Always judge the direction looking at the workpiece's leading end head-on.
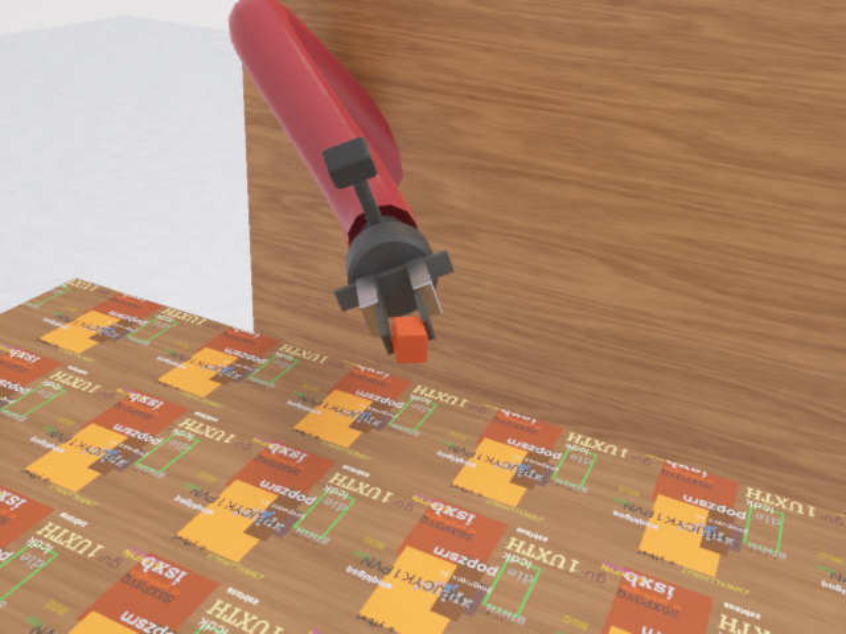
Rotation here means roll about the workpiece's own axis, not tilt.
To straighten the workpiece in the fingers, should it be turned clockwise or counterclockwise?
Counterclockwise
